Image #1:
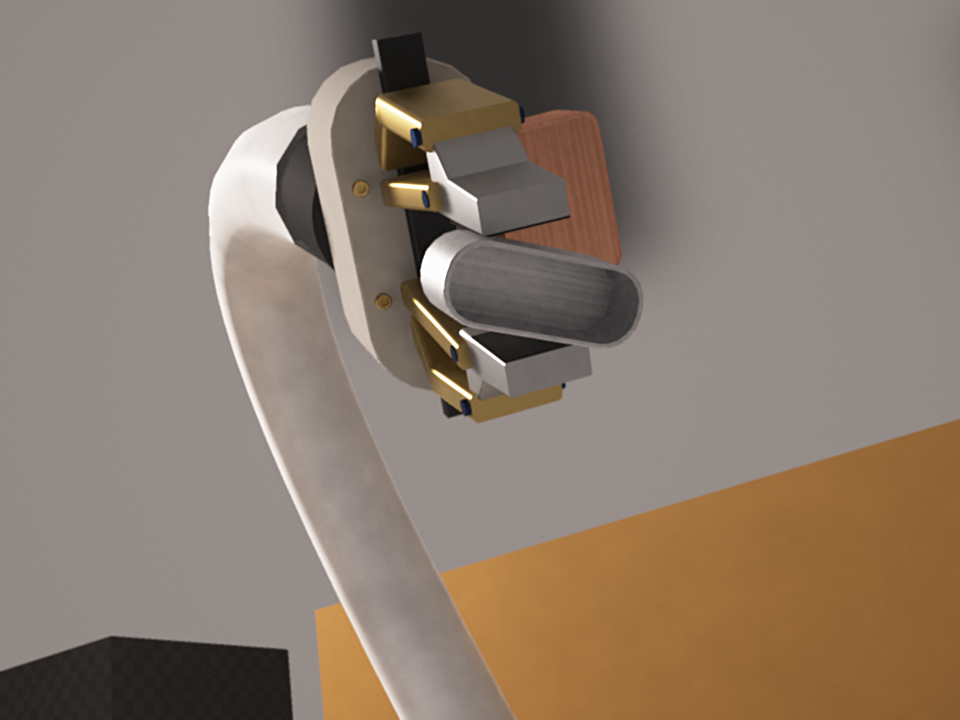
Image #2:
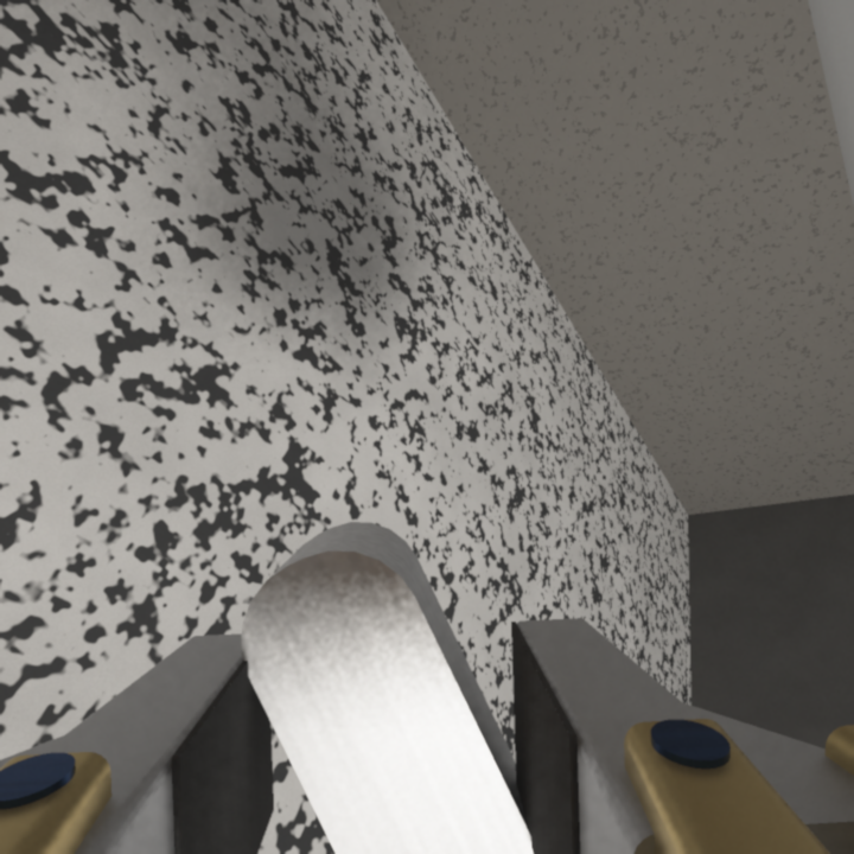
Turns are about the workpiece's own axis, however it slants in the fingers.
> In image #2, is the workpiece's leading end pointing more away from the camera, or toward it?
away
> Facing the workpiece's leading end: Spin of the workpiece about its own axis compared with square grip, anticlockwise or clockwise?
clockwise
